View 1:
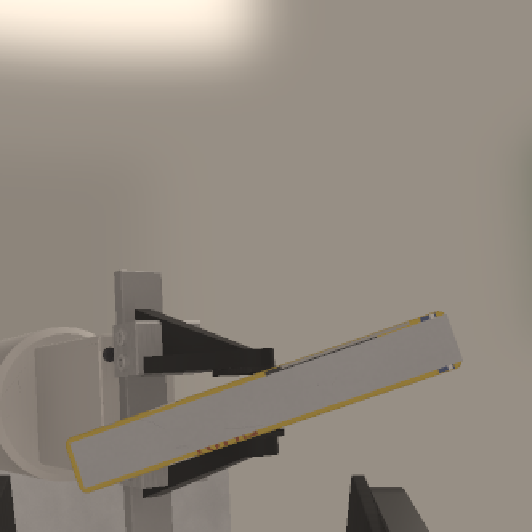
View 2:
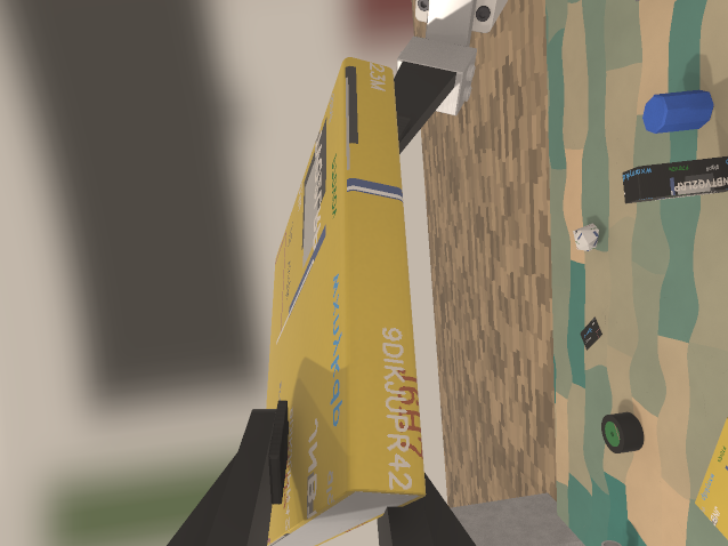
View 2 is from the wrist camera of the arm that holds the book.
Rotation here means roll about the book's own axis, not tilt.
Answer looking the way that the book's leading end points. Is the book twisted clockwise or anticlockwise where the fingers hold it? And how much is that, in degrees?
16° clockwise

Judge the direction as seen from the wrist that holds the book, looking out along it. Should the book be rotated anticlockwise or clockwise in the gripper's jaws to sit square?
Anticlockwise

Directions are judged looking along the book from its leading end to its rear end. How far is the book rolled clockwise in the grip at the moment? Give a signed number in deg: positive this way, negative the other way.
-16

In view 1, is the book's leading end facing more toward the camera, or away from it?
Toward
